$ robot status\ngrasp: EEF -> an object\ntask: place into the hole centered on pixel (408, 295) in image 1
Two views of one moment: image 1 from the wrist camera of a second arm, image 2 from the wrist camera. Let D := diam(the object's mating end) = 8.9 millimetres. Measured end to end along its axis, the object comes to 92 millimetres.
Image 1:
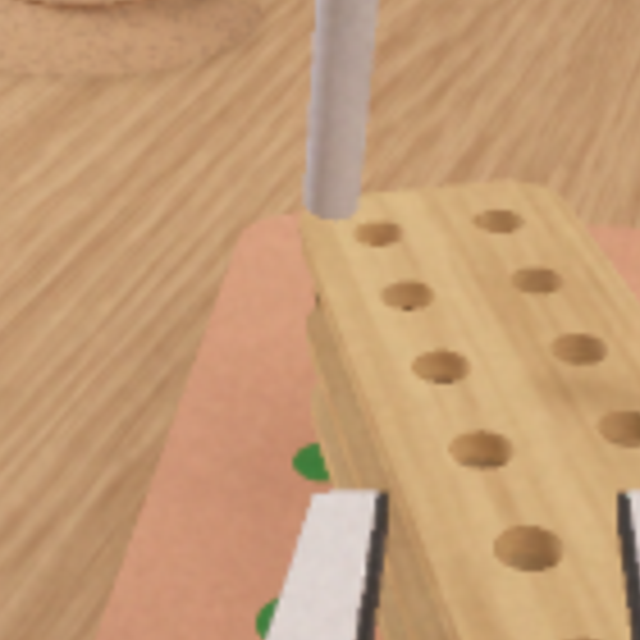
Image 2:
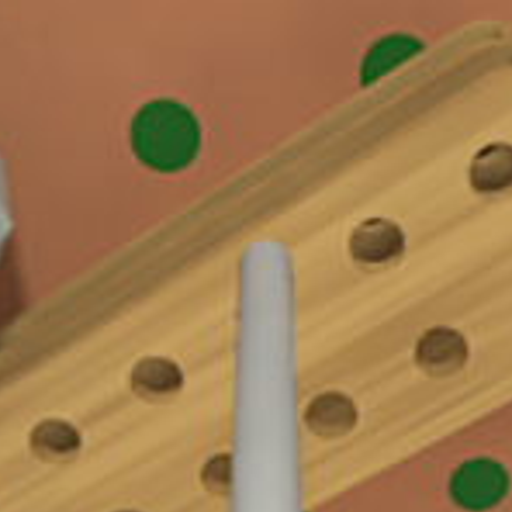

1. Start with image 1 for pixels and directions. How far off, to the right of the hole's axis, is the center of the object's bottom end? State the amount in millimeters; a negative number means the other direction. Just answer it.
-13

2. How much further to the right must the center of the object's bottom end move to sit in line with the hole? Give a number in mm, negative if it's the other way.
13

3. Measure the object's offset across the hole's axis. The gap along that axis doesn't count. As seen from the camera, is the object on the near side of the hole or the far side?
near

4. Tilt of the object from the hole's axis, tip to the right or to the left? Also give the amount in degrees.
7 deg left

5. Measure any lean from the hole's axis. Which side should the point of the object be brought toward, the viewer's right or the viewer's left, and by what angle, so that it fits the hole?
The viewer's right, 7°
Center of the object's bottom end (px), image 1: x=331, y=207
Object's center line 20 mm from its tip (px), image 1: x=340, y=88
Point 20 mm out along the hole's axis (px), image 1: x=407, y=193
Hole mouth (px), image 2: x=376, y=246
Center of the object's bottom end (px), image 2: x=265, y=263
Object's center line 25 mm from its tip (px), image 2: x=265, y=340
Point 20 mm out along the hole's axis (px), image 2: x=385, y=285
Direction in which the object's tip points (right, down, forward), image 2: [0.00, -0.65, 0.76]
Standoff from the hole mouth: 26 mm
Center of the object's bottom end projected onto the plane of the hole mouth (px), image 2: x=265, y=214
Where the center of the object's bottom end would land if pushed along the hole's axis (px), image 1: x=337, y=345
